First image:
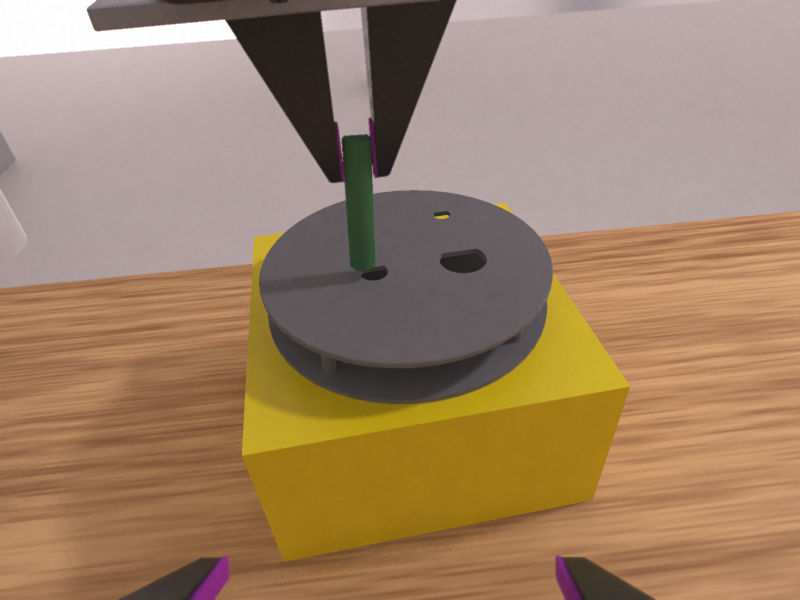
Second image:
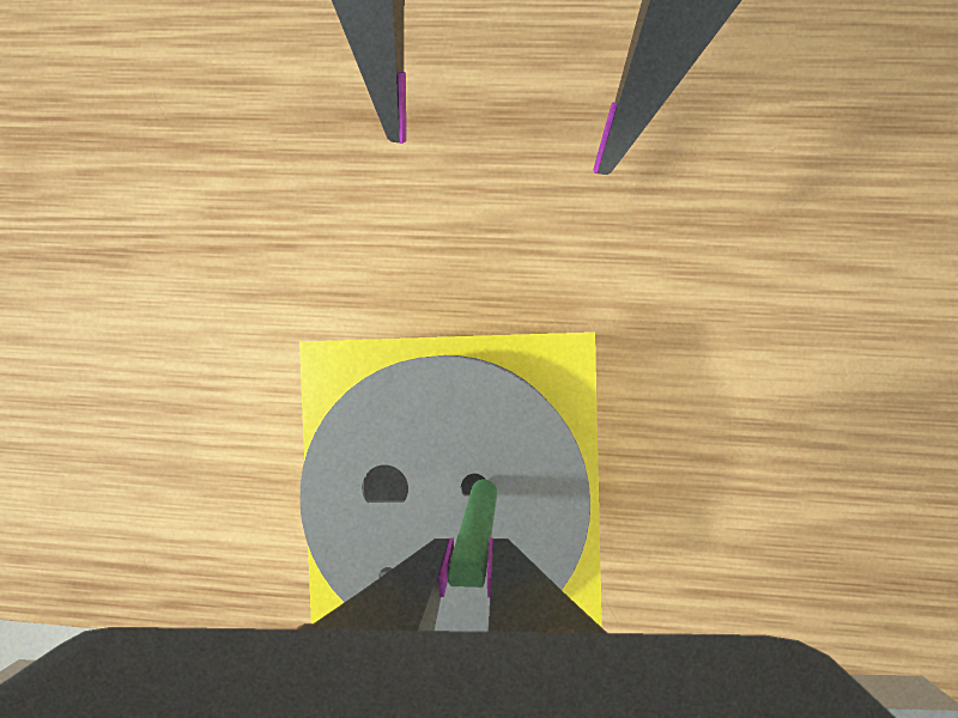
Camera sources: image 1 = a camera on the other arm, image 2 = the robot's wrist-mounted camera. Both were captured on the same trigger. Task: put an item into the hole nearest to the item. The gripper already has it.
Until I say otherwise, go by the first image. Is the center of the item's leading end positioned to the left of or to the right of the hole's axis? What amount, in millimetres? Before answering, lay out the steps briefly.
Leading end at (362, 264), hole at (374, 272)
Gap along the axis ≈ 4.3 mm
Pushed straight in, it lands at (363, 273)
Its miss has a component of 10.3 px left
Scale that way ≈ 2.49 px/mm
Offset = 10.3 / 2.49 = 4.1 mm
=> 4.1 mm left

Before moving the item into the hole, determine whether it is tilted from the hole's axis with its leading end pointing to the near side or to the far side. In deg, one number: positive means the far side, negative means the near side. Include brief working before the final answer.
Leading end at (362, 264)
50 mm back along its center line: (356, 140)
If it were straight, that would be at (349, 144)
The difference has a component of 3.9 px to the far side
At about 1.19 px/mm, that's 3.9 / 1.19 = 3.3 mm
Its back end leans asin(3.3 / 50) = 4° that way, so its leading end points to the near side
=> -4

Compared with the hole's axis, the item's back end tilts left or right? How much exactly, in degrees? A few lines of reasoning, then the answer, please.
Leading end at (362, 264)
50 mm back along its center line: (356, 140)
If it were straight, that would be at (349, 144)
The difference has a component of 7.4 px right
At about 2.94 px/mm, that's 7.4 / 2.94 = 2.5 mm
Its back end leans asin(2.5 / 50) = 3° that way, so its leading end points left
=> 3° right
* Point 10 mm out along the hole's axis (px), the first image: (372, 251)
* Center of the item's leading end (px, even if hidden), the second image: (484, 491)
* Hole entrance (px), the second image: (474, 487)
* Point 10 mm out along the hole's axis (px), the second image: (472, 497)
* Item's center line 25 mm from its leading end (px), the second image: (477, 524)
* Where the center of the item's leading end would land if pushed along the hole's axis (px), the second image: (484, 487)
